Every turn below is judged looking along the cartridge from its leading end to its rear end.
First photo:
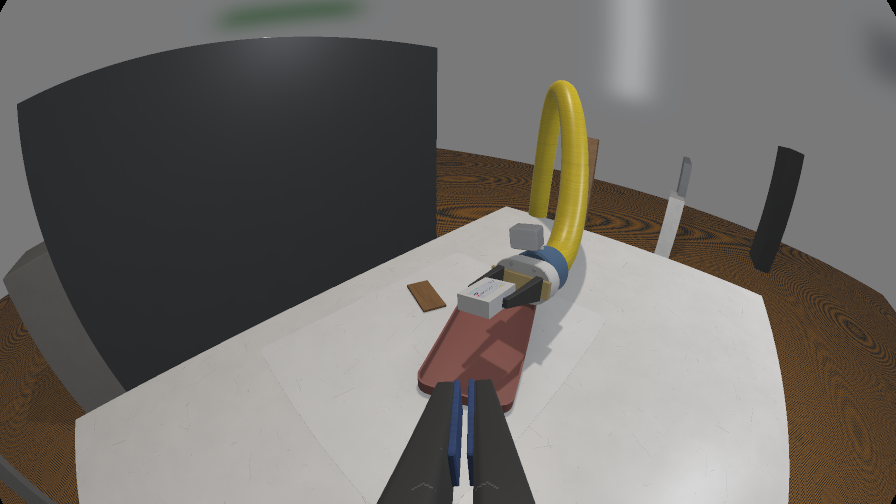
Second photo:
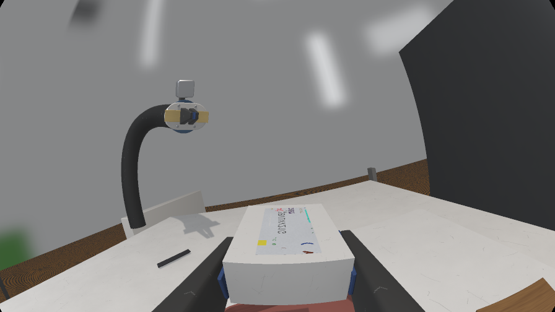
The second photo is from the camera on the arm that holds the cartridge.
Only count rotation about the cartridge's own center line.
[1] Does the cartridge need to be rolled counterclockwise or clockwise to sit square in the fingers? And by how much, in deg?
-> Clockwise, 3.8°
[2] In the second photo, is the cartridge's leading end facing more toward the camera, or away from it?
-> Away
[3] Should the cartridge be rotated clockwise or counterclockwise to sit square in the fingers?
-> Clockwise
